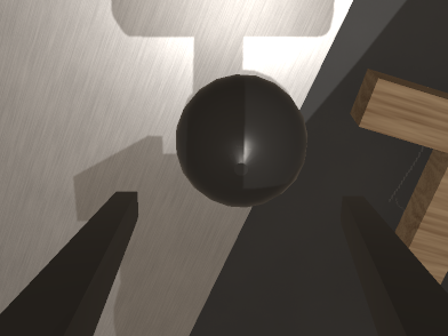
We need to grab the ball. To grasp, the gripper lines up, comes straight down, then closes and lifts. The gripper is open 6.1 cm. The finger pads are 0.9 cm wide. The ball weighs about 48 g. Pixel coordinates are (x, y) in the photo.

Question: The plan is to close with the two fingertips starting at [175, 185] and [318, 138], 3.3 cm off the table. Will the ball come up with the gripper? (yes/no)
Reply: yes
